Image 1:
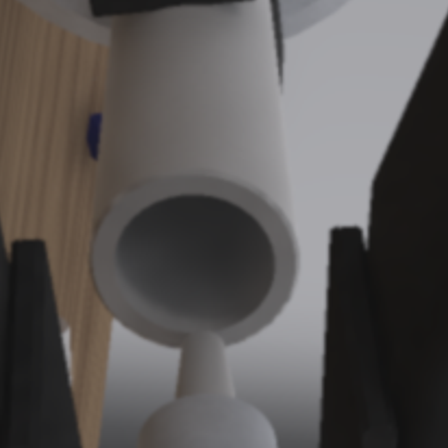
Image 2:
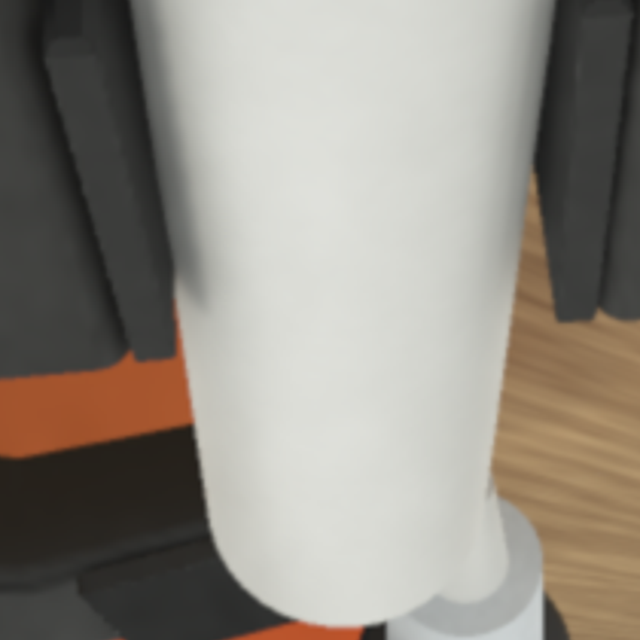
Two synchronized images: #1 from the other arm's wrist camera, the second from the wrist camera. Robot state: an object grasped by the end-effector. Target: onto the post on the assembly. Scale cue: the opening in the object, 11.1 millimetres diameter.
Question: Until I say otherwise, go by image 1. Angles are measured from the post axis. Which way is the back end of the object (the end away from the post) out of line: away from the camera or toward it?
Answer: Away from the camera

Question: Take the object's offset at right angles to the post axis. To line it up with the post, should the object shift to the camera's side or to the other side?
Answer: the other side

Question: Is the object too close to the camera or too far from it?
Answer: Too close
